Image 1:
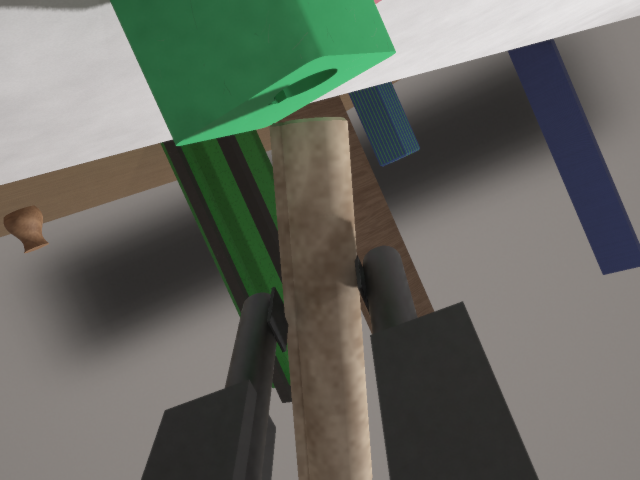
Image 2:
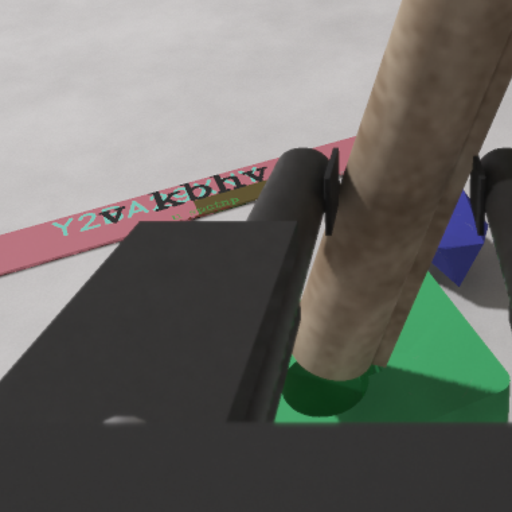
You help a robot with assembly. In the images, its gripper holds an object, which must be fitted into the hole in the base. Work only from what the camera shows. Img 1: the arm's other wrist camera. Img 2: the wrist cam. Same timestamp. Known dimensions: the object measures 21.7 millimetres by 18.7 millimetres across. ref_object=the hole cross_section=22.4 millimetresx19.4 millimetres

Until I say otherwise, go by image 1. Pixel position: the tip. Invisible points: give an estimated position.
(314, 120)
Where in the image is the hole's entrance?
(305, 84)
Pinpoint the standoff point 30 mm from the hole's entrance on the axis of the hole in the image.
(349, 183)
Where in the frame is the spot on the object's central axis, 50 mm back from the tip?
(327, 296)
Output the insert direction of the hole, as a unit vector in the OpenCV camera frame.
[-0.41, -0.91, -0.05]
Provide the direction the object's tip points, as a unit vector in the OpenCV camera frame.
[-0.07, -0.99, -0.10]
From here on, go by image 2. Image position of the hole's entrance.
(325, 382)
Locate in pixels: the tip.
(330, 349)
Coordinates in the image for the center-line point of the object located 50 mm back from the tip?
(399, 165)
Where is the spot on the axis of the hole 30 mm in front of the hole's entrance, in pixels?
(311, 280)
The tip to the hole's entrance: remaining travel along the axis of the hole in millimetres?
9.8 mm
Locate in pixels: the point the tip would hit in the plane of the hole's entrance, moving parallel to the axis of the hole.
(334, 381)
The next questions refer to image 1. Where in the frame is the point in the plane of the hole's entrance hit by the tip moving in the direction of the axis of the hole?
(299, 87)
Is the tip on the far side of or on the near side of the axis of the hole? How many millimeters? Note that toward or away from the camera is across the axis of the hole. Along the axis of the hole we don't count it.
Far side, 0.5 mm
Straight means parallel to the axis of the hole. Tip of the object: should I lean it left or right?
Left.
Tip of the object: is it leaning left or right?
Right.
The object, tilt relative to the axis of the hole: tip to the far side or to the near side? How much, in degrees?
Near side, 2.3 degrees
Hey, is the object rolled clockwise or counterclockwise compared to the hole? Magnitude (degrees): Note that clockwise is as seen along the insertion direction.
Clockwise, 26.0 degrees
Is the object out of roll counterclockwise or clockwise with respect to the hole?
Clockwise
